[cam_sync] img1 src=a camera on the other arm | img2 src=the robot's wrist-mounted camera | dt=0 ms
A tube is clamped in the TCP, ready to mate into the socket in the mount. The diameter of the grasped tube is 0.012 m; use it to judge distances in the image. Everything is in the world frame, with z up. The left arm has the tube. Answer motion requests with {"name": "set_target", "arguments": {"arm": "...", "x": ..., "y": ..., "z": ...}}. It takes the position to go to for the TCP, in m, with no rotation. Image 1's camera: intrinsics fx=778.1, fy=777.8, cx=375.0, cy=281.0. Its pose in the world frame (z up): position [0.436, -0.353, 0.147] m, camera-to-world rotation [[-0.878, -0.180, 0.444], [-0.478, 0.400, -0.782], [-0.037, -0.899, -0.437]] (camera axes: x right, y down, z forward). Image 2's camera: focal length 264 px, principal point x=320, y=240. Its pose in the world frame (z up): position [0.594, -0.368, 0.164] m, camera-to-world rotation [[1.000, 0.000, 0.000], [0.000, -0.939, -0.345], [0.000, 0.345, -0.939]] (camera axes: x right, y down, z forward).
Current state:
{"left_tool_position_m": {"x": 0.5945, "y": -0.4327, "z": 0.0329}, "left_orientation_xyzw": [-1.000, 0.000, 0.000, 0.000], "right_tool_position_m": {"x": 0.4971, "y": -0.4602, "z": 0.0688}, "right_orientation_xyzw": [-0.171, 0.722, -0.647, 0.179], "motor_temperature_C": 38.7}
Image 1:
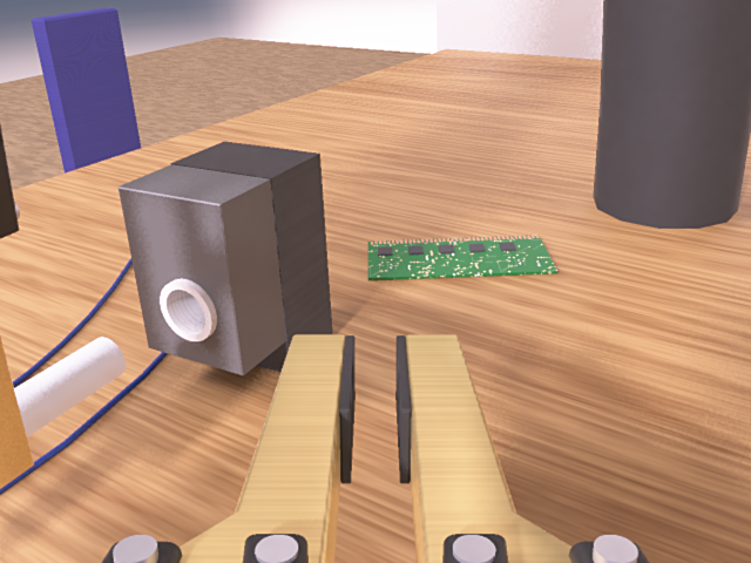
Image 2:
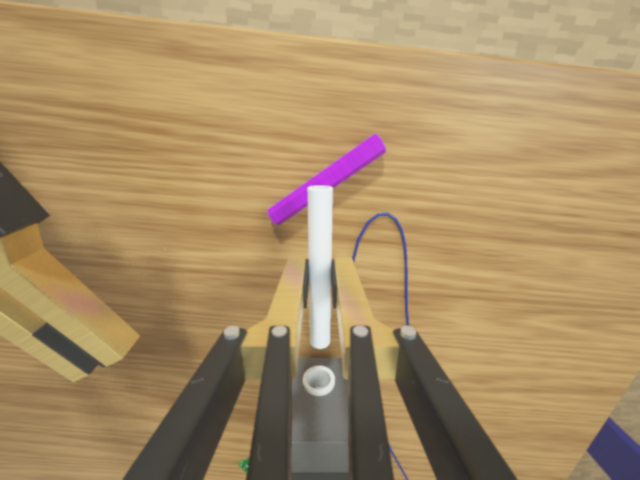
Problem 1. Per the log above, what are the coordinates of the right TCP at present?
{"x": 0.4971, "y": -0.4602, "z": 0.0688}

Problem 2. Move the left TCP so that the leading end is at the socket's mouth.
{"name": "set_target", "arguments": {"arm": "left", "x": 0.5938, "y": -0.4635, "z": 0.0321}}
